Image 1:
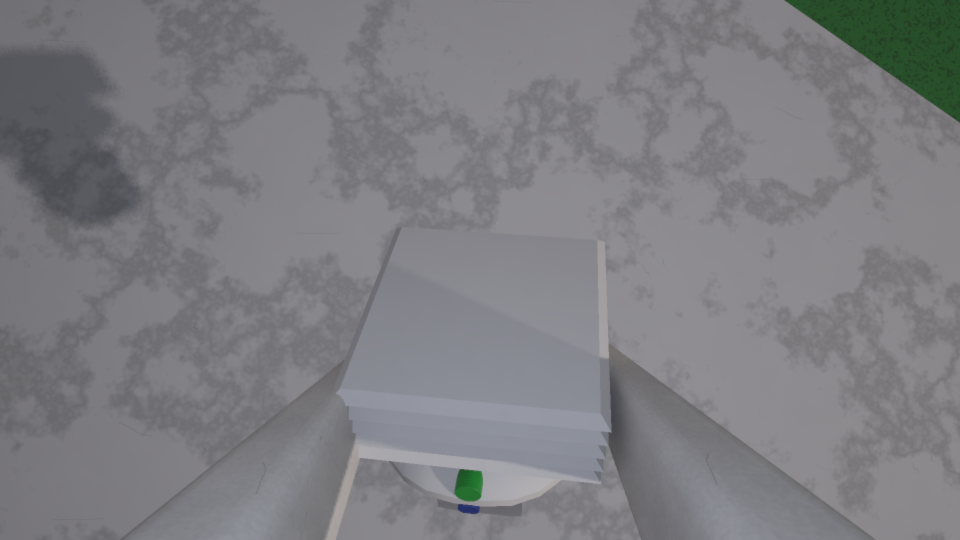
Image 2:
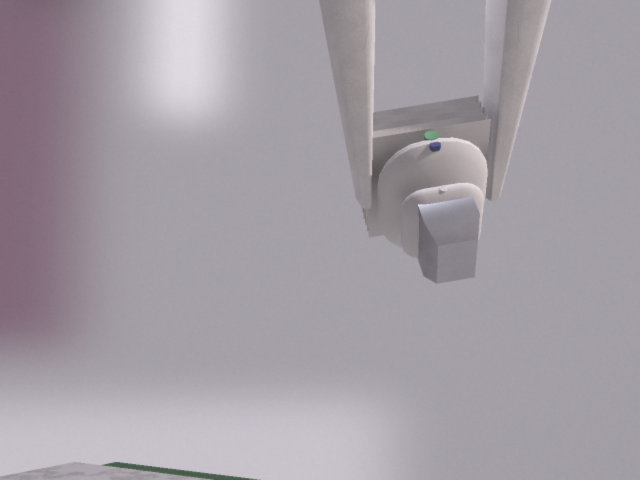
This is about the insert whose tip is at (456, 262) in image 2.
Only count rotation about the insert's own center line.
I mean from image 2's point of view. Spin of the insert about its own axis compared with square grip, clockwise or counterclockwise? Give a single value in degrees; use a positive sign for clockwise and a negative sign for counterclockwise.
-8
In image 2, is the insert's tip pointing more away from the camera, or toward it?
Toward
